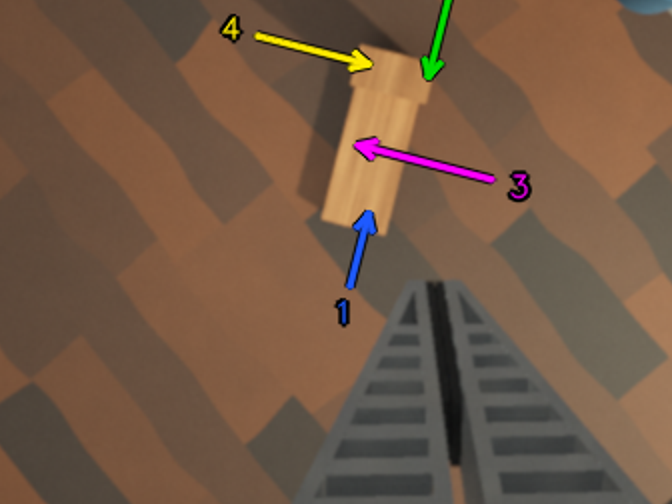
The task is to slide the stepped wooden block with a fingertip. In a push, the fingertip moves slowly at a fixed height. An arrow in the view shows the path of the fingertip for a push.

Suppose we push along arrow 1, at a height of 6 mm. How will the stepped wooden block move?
It slides along with almost no turn.
